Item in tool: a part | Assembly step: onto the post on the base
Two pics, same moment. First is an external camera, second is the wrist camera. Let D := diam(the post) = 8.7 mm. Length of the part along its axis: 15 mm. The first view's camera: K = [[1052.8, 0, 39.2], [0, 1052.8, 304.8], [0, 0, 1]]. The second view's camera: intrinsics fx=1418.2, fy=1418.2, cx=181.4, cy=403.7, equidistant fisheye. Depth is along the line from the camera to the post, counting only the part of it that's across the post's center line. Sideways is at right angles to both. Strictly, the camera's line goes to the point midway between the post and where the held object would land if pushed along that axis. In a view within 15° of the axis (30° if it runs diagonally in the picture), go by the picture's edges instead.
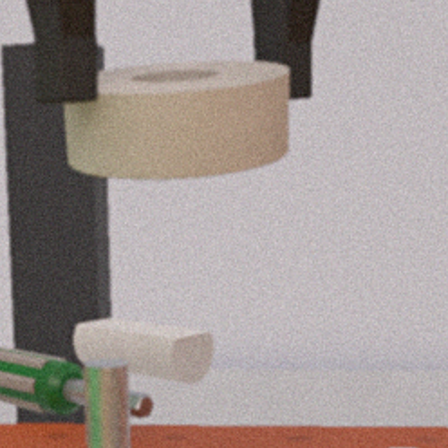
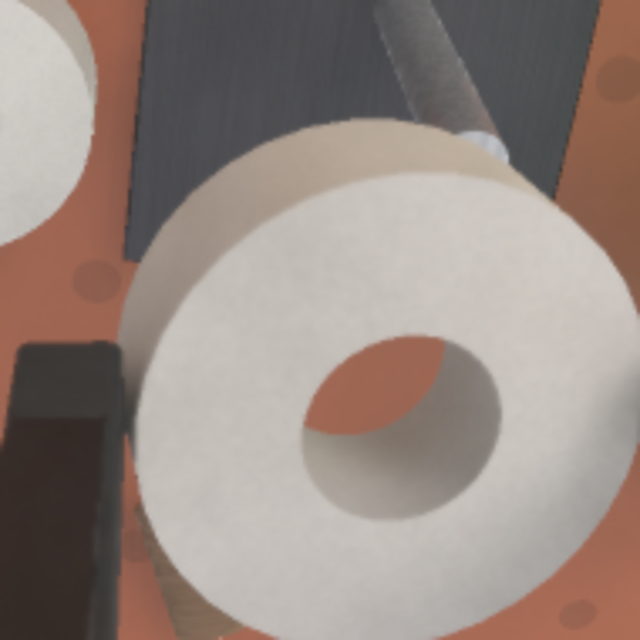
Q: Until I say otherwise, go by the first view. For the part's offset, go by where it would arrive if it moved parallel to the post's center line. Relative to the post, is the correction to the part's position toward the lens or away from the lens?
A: Toward the lens
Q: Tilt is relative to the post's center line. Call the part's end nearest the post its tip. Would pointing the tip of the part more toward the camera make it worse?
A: No
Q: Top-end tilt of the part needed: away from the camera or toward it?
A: The top end needs tilting 11° away from the camera.
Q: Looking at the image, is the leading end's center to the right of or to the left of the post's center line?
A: right
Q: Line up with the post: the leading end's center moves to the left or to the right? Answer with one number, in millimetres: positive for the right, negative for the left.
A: -14.9
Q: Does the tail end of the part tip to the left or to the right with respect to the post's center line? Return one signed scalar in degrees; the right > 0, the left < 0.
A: -1
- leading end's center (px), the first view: (177, 154)
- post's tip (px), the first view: (105, 363)
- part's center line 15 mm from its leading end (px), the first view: (174, 78)
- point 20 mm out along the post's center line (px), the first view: (102, 260)
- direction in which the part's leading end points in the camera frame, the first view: [0.08, 0.94, 0.33]
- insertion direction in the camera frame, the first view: [0.04, 0.99, 0.14]
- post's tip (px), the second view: (472, 165)
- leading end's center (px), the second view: (355, 352)
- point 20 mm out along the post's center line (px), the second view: (508, 249)
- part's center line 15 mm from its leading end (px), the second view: (401, 428)
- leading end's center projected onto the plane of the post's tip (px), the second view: (315, 163)
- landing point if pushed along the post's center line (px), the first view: (181, 351)
